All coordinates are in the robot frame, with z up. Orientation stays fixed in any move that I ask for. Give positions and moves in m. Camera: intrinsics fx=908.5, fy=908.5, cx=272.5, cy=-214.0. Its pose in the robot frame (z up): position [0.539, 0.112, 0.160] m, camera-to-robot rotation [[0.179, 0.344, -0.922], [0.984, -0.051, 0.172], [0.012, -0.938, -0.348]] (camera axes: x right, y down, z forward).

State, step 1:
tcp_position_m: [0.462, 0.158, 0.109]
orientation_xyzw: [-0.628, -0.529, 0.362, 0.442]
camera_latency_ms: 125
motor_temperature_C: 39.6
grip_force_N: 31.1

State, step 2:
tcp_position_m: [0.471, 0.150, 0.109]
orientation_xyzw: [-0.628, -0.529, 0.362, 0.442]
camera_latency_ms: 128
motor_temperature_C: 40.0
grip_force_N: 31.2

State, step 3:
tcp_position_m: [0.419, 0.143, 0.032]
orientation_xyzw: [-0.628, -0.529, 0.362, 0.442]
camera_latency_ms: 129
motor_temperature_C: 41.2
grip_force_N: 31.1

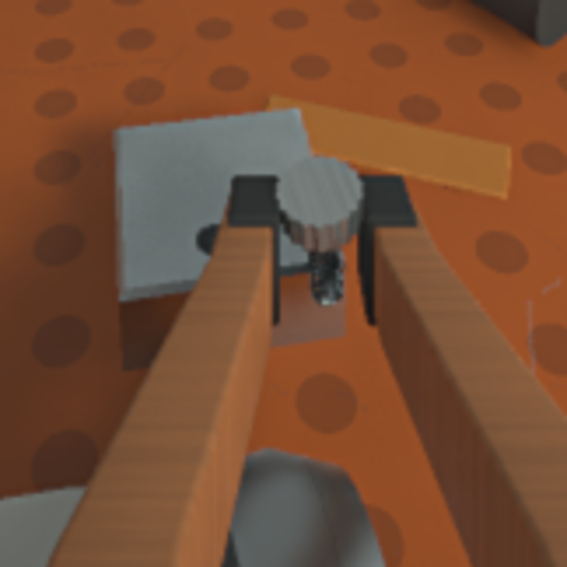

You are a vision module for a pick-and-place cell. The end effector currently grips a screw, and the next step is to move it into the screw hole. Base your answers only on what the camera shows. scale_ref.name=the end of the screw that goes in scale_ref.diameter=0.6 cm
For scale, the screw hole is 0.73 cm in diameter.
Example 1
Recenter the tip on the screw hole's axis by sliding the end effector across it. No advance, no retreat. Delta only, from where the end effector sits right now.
[-0.015, -0.018, 0.000]
